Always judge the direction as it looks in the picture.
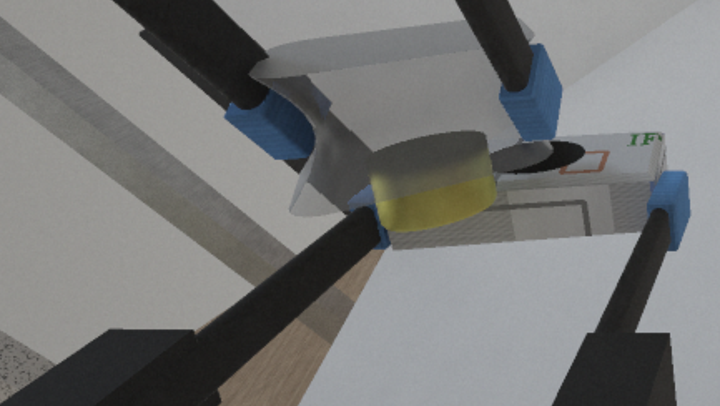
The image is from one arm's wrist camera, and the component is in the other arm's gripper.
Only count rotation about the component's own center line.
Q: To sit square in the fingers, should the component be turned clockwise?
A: yes
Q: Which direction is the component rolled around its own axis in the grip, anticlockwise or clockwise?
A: anticlockwise
